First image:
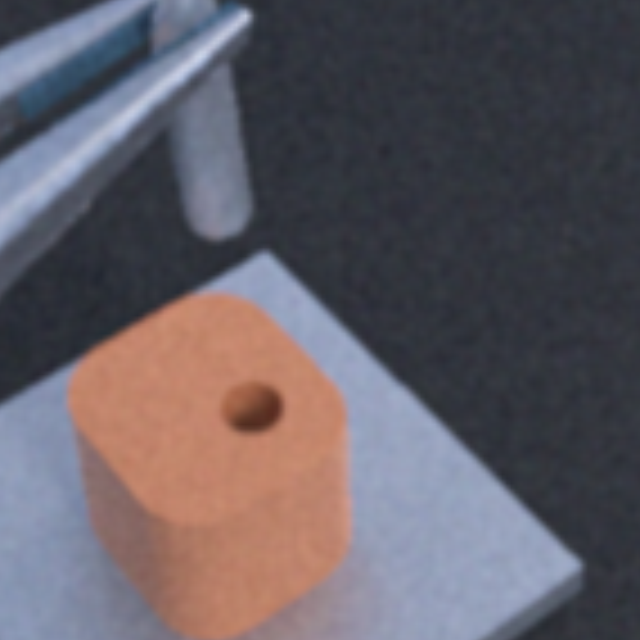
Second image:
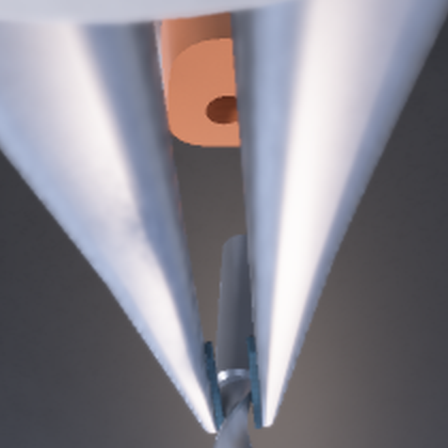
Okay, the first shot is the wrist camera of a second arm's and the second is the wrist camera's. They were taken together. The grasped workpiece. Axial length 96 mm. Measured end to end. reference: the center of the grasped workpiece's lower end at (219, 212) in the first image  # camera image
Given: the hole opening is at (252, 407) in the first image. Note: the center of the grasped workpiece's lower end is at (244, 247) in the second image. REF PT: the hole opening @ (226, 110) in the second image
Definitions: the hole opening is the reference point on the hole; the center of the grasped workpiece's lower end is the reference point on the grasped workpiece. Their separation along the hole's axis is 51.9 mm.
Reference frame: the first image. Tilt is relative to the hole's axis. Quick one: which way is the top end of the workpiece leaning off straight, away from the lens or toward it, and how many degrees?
Toward the lens, 12.2°
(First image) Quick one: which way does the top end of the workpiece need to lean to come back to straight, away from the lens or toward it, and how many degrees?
Away from the lens, 12.2°
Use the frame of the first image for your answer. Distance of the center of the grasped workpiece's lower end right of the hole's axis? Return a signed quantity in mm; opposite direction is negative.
-2
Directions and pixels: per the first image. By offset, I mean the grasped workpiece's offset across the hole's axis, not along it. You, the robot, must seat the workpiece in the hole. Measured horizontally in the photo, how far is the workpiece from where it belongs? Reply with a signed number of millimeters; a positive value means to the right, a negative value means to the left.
-2 mm
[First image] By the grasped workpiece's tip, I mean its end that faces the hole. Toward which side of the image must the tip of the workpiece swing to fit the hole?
Left
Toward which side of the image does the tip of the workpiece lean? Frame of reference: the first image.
Right
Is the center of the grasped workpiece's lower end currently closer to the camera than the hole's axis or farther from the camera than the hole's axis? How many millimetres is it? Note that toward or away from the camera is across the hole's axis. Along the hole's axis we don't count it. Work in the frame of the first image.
Closer, 2 mm
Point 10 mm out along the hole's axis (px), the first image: (248, 370)
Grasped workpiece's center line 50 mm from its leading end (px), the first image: (182, 20)
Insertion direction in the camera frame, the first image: [0.08, 0.75, 0.66]
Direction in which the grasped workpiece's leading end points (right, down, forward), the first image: [0.12, 0.59, 0.80]
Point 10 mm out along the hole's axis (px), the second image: (229, 135)
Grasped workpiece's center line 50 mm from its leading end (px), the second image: (236, 413)
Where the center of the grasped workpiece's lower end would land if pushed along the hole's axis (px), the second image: (224, 101)
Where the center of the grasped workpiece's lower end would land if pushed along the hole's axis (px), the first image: (238, 420)
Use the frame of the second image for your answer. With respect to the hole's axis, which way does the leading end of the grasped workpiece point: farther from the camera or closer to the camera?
Farther
